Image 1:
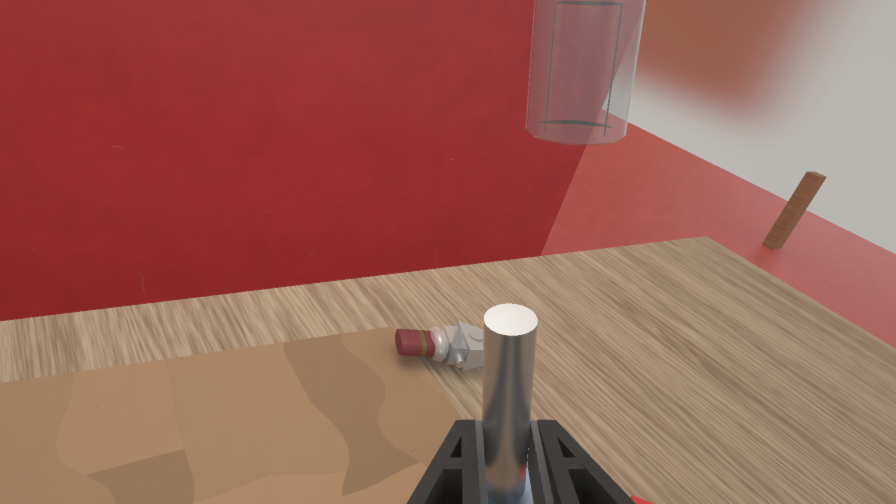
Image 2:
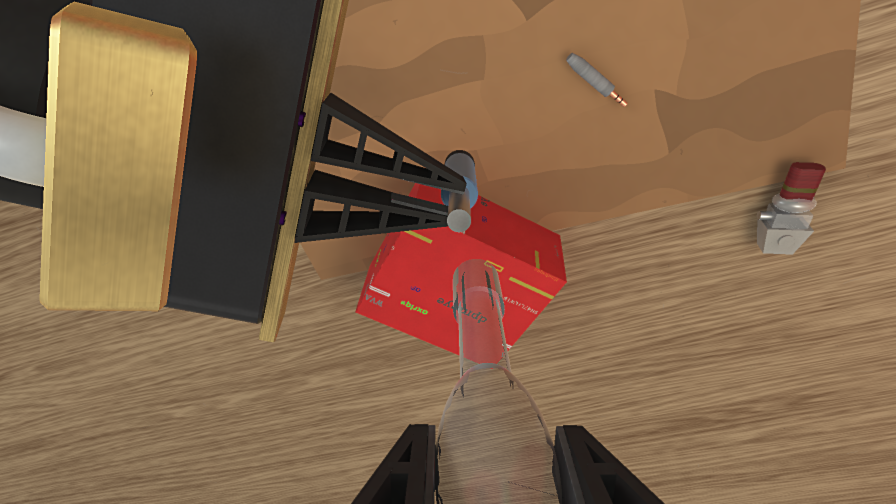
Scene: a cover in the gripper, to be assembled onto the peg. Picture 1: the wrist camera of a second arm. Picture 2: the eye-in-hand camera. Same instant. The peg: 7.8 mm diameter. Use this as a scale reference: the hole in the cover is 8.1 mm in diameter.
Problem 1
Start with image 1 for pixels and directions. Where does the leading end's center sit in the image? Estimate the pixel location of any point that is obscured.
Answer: (574, 131)
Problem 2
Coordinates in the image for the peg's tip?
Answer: (510, 318)
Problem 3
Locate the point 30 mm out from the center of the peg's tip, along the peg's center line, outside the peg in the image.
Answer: (520, 114)
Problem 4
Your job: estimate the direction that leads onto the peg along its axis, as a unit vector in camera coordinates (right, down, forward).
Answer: [0.01, 0.88, 0.48]
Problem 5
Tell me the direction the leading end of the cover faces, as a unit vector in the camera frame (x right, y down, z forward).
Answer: [-0.01, 0.89, 0.46]
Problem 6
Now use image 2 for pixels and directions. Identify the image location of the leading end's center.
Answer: (475, 279)
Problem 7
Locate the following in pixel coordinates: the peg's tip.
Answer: (459, 220)
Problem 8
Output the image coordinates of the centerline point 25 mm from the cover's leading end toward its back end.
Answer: (480, 321)
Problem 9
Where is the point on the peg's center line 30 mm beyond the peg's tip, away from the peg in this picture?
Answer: (458, 251)
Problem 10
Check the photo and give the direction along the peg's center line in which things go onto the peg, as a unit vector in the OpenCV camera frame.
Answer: [0.01, -0.32, 0.95]
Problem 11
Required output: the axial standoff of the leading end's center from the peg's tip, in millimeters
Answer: 25.5
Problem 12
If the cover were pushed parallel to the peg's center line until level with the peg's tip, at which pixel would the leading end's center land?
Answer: (473, 250)
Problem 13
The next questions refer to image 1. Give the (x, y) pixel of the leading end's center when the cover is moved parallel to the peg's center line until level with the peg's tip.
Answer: (559, 290)
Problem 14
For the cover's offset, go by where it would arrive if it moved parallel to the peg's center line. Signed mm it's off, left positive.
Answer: -7.0 mm
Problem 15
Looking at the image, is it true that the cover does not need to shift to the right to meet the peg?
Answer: Yes
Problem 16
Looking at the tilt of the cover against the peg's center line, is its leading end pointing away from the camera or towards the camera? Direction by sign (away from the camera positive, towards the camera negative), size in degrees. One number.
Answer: -1.6
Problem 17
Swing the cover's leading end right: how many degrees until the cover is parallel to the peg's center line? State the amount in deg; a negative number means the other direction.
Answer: +0.9
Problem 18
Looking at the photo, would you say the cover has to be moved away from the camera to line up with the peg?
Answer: No
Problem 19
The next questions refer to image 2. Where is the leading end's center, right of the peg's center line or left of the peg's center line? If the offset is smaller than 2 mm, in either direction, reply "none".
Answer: Right
